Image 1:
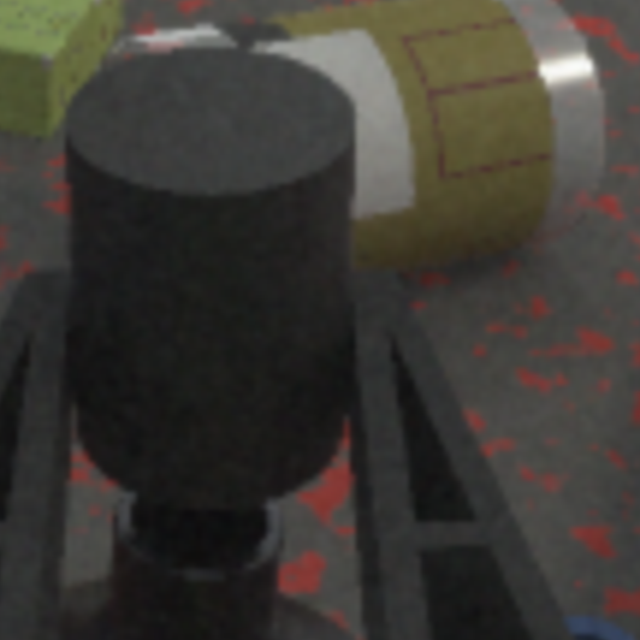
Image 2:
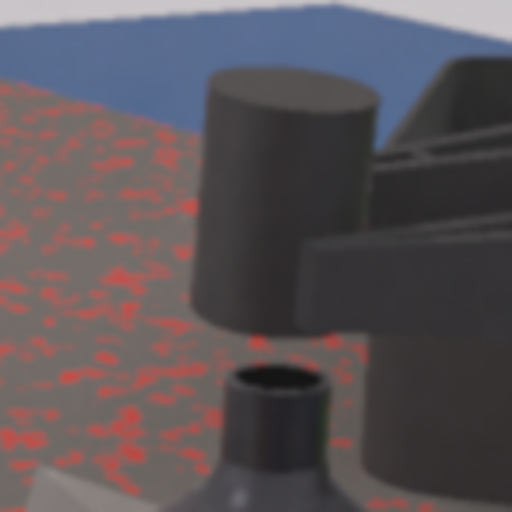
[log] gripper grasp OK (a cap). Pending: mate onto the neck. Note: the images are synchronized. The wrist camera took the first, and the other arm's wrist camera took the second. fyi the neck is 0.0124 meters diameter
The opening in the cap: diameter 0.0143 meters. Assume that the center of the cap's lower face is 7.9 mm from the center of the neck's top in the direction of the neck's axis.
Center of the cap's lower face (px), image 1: x=210, y=426
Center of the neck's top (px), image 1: x=200, y=518
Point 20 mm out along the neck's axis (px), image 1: x=221, y=297
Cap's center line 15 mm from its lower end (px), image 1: x=210, y=253
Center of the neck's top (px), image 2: x=278, y=377
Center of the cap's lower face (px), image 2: x=273, y=311
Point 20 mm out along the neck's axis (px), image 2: x=287, y=206
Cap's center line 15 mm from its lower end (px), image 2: x=285, y=183
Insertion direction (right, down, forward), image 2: [-0.08, 0.95, 0.30]
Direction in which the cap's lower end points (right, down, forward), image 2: [-0.12, 0.93, 0.35]
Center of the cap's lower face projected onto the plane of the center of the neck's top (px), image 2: x=269, y=378
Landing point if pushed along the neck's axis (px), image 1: x=202, y=508

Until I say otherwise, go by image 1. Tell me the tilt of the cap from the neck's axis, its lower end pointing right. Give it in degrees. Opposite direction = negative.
4

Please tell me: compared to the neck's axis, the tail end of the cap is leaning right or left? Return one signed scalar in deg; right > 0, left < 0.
-4

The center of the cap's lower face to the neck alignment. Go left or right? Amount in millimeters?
0.1 mm left

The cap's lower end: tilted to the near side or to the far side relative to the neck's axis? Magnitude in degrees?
1 degree to the far side

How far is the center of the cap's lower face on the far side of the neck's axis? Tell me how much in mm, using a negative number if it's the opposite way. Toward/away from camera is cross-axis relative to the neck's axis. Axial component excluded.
1.1

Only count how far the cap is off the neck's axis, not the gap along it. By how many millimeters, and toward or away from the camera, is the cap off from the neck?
1.1 mm away from the camera.

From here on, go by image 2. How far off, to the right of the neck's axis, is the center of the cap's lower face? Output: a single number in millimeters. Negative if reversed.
-1.0

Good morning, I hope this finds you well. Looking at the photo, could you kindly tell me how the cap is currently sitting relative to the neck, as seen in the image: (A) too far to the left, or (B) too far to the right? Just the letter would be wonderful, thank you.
A
